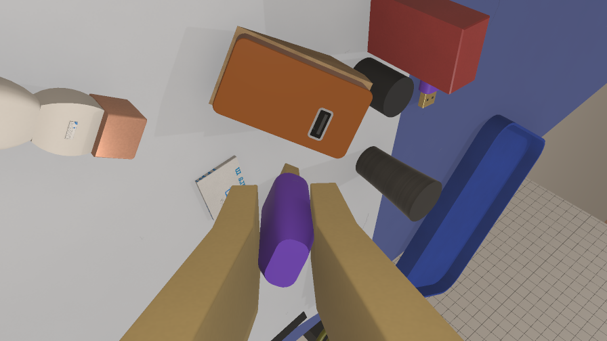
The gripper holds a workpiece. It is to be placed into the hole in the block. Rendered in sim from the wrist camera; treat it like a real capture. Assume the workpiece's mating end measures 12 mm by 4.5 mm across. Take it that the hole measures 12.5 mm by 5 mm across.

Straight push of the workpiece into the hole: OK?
No. Move the workpiece 17.7 mm right and 8.7 mm away from the camera. Then slide it straight in.
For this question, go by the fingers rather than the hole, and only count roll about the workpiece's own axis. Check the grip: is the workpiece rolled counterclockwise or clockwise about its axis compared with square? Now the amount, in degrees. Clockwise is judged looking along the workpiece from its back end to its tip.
Clockwise, 25°
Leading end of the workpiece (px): (284, 182)
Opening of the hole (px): (320, 124)
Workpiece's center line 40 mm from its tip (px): (286, 251)
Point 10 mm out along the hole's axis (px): (323, 131)
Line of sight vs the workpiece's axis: 23°
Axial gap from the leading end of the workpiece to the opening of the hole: 70.0 mm
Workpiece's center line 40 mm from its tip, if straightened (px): (293, 255)
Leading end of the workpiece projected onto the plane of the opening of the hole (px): (276, 116)
